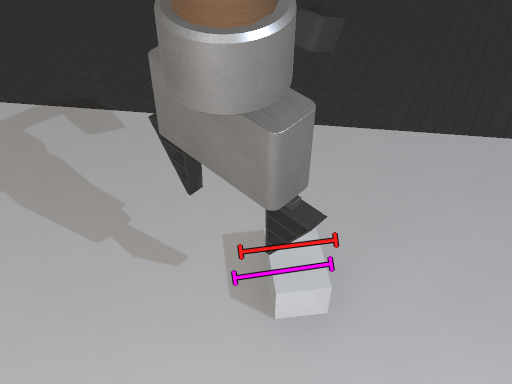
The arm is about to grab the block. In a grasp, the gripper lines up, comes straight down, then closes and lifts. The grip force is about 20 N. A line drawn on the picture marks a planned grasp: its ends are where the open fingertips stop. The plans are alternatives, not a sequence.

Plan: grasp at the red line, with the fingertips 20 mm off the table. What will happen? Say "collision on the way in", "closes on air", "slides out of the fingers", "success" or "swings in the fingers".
success

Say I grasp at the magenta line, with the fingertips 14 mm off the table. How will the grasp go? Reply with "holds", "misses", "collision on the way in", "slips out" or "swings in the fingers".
holds
